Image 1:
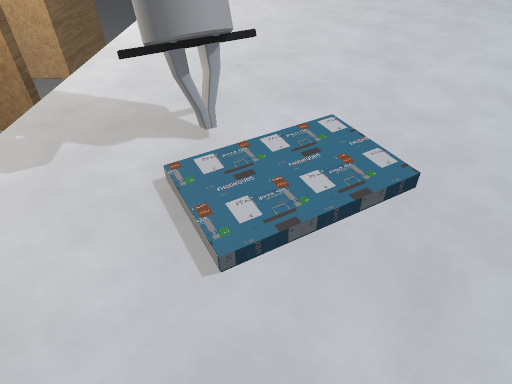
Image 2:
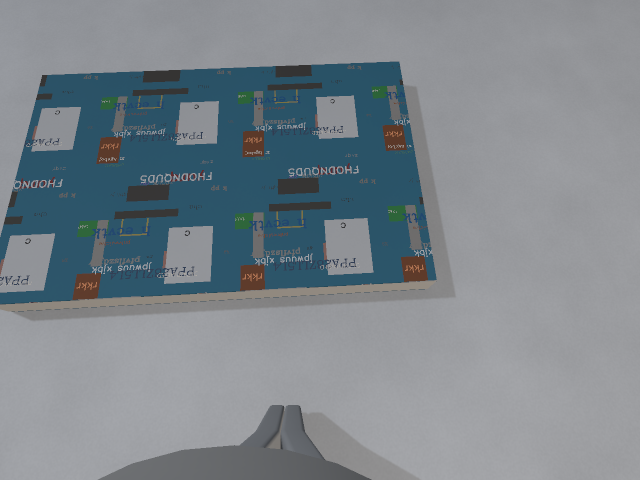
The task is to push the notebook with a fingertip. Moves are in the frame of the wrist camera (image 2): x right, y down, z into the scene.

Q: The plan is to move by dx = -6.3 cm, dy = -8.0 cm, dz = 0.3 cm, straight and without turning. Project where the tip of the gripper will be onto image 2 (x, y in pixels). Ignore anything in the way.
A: [87, 183]

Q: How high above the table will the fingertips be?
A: 3.1 cm

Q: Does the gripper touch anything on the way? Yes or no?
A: No

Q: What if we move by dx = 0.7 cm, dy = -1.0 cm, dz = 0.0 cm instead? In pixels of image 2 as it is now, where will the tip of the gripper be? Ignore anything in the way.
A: [306, 405]

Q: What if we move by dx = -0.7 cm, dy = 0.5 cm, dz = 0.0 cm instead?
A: [262, 455]
